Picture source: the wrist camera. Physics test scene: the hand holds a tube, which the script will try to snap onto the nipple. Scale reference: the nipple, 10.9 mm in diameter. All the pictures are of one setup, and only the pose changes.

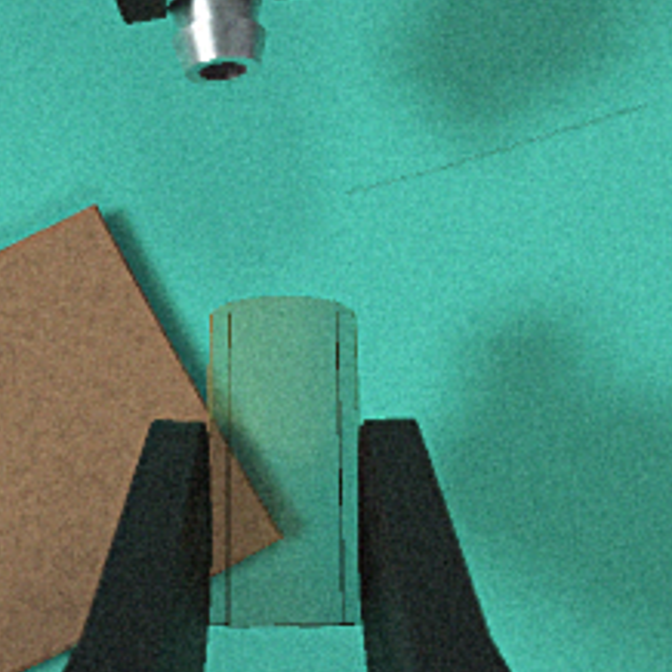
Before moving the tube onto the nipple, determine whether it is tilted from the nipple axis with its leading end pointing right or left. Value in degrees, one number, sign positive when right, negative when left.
+7

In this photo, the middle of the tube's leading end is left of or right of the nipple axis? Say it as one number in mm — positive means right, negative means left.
+3.2

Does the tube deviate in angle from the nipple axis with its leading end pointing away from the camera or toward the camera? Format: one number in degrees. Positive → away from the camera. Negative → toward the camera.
+9

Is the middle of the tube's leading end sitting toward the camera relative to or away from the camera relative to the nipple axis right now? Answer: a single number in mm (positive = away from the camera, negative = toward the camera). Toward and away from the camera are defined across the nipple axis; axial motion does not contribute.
-1.0

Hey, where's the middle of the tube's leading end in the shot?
(283, 316)

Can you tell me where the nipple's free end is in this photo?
(223, 71)

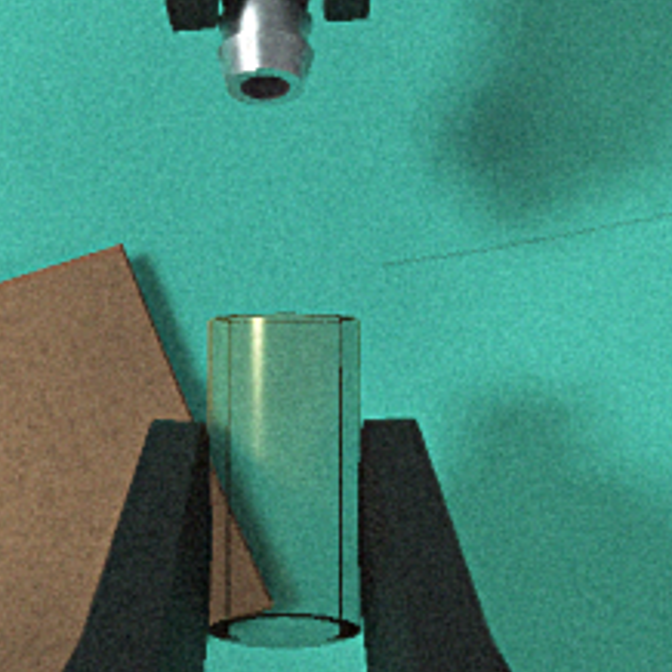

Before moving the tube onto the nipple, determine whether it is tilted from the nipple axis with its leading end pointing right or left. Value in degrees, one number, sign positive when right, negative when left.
0

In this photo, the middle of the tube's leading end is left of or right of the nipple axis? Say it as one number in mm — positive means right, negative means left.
+1.9

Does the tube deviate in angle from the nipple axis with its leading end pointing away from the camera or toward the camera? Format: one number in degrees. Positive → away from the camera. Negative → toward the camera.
-12

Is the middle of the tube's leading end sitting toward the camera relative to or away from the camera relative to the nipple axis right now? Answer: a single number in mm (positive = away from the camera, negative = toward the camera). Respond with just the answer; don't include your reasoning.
+1.3

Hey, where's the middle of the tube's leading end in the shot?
(284, 319)

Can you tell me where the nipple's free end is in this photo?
(265, 87)

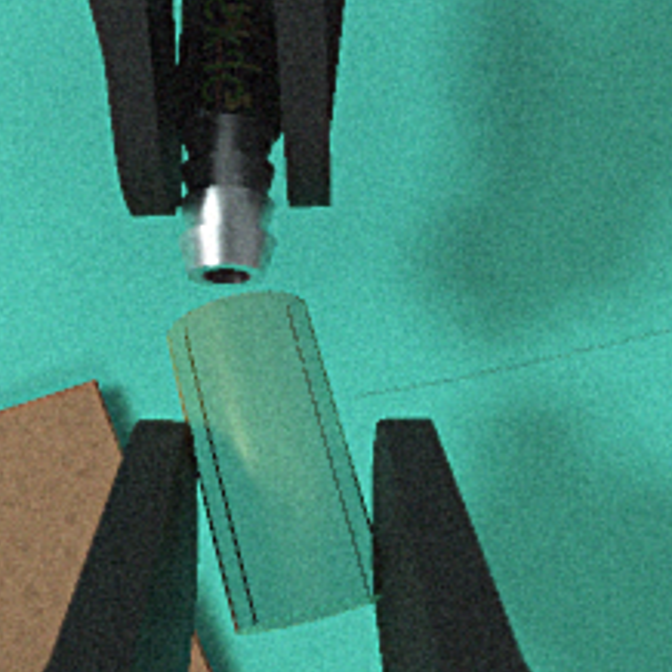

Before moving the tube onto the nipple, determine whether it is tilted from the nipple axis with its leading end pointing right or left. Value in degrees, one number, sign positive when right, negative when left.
-14

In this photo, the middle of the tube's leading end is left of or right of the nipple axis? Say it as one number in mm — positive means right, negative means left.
+1.2

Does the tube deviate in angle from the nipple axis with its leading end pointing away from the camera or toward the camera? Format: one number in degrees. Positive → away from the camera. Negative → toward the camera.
+7

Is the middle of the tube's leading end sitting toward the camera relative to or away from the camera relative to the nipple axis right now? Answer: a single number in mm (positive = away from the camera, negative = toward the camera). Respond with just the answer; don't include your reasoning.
-2.0

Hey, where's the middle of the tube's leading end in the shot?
(236, 322)

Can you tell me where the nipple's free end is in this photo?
(226, 276)

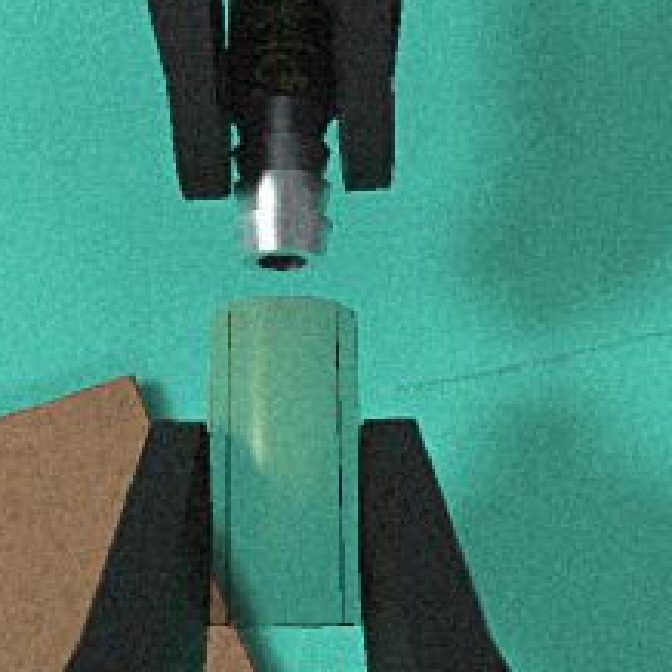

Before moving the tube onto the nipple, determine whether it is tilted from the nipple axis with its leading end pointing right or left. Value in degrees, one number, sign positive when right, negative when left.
0

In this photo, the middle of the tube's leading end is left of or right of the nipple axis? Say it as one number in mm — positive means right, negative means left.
0.0

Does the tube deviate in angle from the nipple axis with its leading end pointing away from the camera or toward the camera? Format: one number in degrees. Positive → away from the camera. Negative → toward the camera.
0

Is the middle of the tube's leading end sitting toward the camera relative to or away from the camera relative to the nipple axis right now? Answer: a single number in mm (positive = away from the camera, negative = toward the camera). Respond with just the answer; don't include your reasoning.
0.0

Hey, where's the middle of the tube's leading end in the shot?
(283, 316)

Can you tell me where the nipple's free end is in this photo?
(282, 262)
